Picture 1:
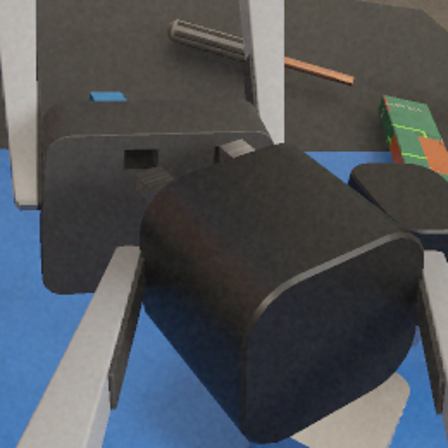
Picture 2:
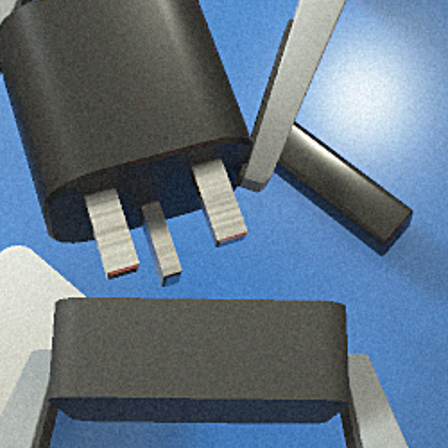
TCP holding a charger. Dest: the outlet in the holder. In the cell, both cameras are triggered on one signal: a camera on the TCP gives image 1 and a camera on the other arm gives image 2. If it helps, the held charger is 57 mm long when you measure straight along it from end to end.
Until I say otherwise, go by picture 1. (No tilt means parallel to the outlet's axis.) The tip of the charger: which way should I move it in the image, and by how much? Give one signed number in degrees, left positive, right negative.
-18°
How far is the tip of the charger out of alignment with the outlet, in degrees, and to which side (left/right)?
18 degrees, left
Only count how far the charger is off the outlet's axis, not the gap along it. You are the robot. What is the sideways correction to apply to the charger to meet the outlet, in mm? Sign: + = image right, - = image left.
-1.2 mm
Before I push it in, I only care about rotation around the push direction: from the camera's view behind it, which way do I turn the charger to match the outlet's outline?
Clockwise
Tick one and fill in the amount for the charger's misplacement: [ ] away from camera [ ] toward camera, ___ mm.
Toward camera, 3.9 mm
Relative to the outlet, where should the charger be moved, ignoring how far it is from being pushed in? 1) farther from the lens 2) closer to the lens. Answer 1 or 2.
1
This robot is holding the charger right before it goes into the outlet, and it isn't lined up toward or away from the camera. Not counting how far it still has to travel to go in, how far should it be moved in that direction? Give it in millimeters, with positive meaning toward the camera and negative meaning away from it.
-3.9 mm
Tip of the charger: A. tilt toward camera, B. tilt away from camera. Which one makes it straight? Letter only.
B
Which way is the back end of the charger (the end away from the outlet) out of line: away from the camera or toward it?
Away from the camera
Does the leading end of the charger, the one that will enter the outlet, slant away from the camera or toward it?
toward
